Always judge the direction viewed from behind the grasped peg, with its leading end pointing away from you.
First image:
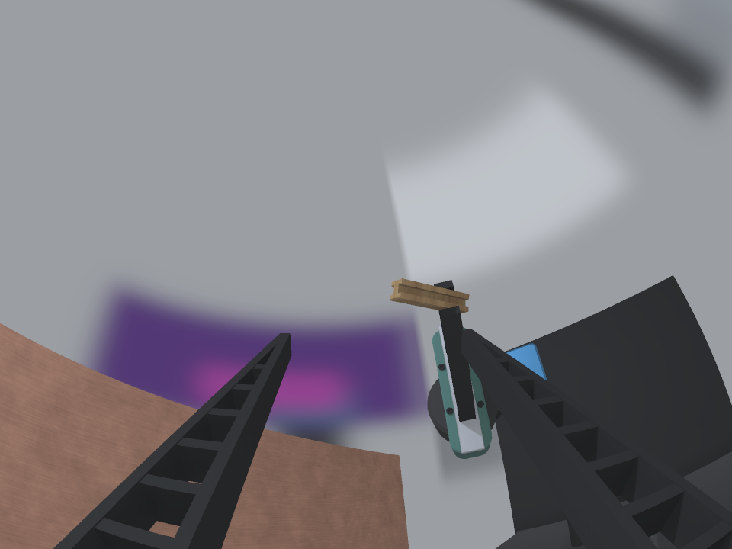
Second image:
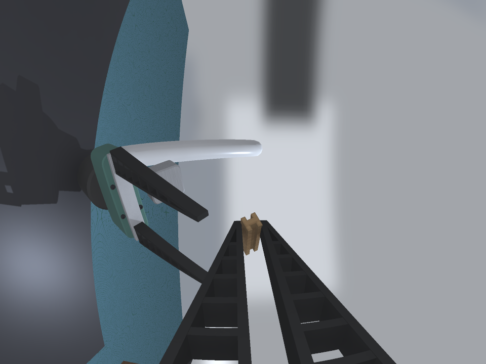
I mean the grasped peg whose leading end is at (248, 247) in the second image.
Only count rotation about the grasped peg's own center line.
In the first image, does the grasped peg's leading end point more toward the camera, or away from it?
toward

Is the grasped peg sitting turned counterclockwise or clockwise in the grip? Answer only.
counterclockwise

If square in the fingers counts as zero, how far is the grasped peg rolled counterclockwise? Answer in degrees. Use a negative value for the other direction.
25
